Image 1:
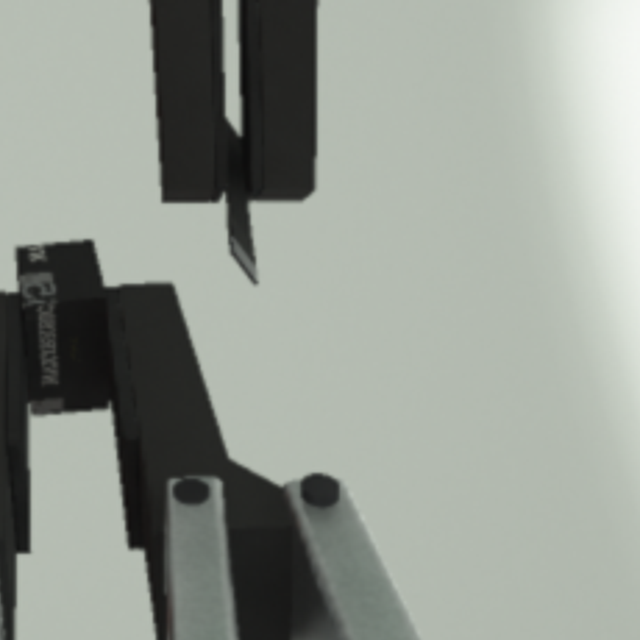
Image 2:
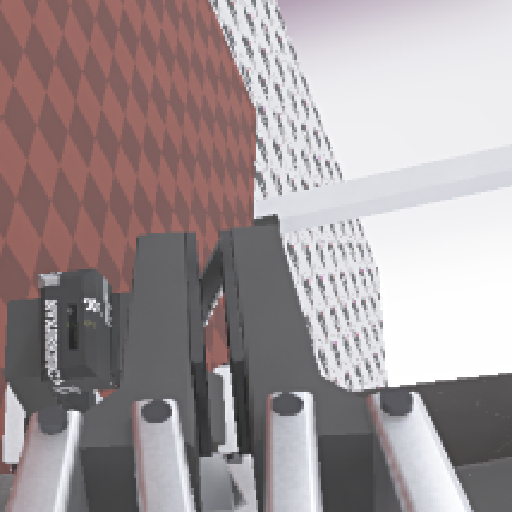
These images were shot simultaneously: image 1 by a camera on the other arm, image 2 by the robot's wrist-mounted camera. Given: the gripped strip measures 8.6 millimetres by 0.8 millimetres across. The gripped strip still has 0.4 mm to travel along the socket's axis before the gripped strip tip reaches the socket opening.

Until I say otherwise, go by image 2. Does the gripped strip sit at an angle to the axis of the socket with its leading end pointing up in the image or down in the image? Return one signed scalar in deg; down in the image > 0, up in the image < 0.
-3
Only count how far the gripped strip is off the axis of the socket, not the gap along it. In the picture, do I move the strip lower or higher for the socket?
Move it lower in the picture.
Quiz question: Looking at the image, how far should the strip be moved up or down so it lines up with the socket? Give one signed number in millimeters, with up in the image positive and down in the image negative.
-2 mm
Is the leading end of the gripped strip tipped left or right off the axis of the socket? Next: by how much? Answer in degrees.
left, 10°
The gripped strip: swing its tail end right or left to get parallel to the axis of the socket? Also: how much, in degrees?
left, 10°
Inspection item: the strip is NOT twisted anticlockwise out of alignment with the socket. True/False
True
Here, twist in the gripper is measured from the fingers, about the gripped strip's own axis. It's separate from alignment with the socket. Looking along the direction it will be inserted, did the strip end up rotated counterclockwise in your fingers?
No
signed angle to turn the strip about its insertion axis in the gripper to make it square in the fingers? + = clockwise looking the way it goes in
-31°
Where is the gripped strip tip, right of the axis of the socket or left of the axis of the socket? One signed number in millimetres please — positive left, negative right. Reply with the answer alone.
-31
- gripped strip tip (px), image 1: x=244, y=268
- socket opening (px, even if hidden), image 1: x=64, y=283
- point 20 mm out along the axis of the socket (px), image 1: x=51, y=216
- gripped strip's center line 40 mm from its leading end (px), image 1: x=230, y=134
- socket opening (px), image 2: x=72, y=327
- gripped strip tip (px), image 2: x=212, y=308
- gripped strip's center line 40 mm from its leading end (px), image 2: x=211, y=262
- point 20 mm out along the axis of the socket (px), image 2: x=44, y=304
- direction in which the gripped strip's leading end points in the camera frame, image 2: [0.12, 0.34, 0.93]
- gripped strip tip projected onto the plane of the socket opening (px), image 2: x=212, y=309
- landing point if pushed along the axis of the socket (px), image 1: x=244, y=269
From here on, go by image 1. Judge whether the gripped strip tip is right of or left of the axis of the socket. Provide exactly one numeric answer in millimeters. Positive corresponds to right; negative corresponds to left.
+30
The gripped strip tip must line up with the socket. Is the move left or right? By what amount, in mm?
left, 30 mm
